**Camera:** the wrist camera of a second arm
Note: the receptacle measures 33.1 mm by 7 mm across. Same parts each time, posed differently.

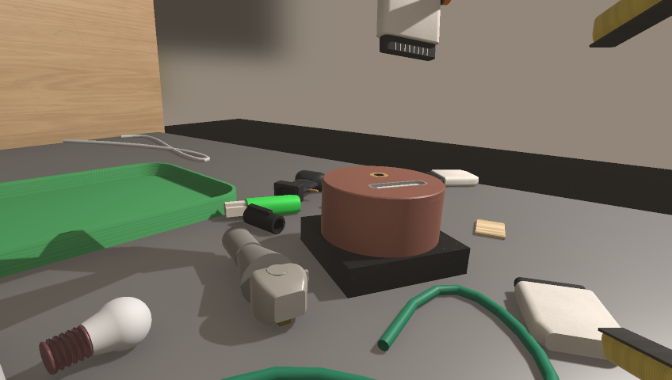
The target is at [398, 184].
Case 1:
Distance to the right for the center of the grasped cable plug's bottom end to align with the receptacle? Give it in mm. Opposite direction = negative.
1.0

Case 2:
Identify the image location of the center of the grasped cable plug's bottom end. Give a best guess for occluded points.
[407, 55]

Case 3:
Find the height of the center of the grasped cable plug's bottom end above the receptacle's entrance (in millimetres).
66.8 mm

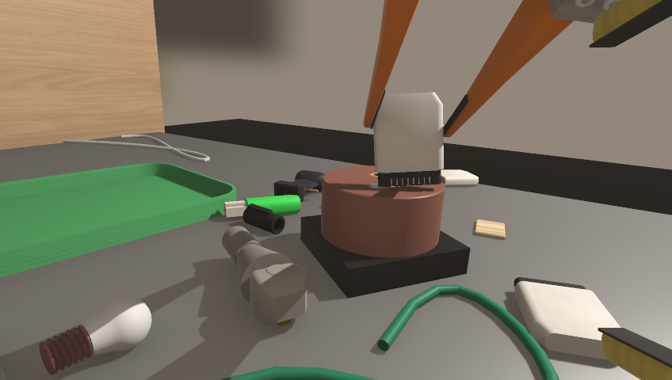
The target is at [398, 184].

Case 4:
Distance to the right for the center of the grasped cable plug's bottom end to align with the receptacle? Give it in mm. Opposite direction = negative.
-5.8

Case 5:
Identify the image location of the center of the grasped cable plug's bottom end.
[409, 185]

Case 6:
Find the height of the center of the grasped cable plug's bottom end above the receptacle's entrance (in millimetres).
2.1 mm

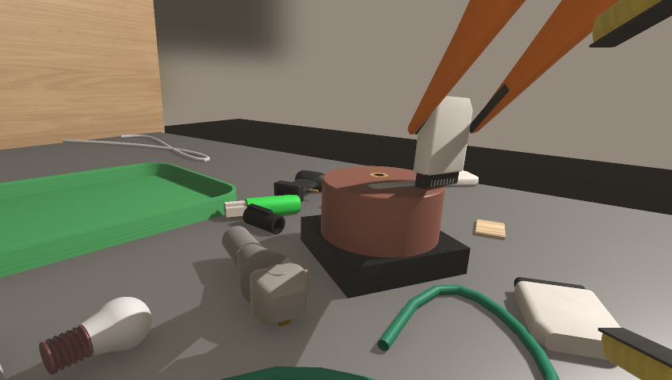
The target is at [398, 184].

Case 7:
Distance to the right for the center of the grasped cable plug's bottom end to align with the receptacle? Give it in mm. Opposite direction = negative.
-20.3

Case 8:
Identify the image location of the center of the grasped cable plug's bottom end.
[436, 184]

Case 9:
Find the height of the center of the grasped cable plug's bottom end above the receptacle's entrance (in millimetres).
1.1 mm

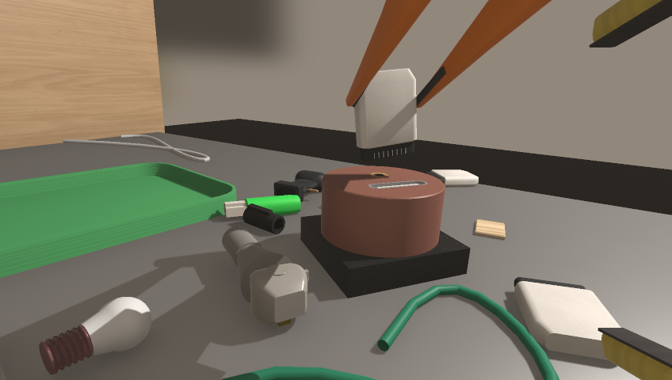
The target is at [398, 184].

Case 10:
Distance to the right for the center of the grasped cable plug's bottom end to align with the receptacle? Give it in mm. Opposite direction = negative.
7.3

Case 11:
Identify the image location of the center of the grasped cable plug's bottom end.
[387, 155]

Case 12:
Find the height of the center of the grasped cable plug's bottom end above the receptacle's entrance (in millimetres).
12.8 mm

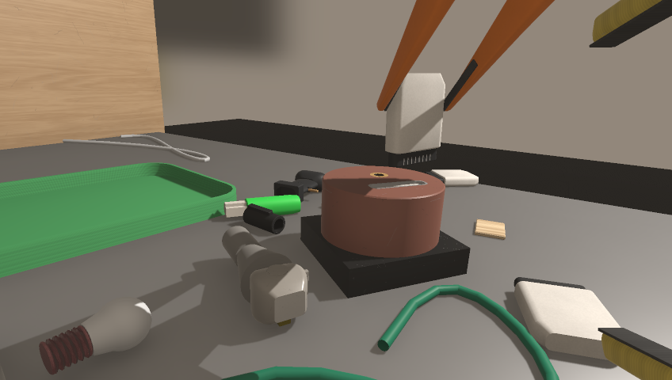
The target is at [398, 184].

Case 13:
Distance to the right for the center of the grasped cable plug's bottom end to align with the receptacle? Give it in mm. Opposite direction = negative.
-6.4

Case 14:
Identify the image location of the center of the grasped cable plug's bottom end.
[412, 162]

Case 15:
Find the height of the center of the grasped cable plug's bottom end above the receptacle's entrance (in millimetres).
11.8 mm

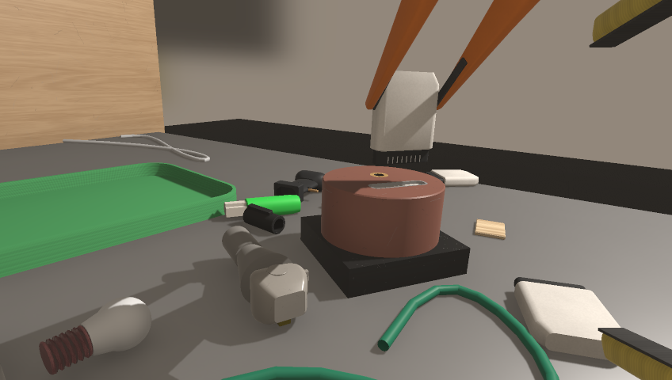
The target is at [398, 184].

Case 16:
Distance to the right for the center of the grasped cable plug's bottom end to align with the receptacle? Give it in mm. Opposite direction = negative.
0.0

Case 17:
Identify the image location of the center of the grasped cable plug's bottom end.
[400, 162]

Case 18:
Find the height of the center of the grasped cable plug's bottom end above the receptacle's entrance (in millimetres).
12.3 mm

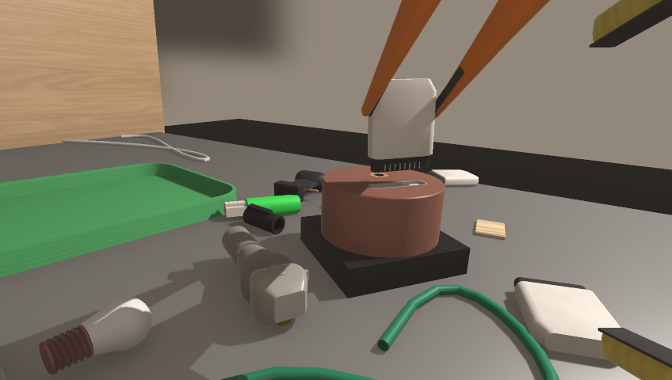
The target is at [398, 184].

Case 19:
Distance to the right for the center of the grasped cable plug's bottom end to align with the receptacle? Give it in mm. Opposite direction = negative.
0.0

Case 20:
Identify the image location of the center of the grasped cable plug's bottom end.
[399, 169]

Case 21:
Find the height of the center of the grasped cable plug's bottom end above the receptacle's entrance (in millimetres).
8.6 mm

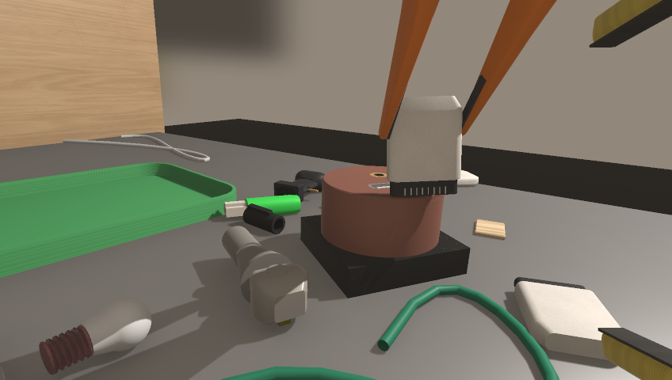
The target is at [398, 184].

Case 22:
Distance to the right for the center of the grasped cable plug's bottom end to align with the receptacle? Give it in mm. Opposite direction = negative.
-13.0

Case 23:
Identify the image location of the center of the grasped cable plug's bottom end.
[423, 194]

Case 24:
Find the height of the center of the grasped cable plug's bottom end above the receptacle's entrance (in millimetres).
1.4 mm
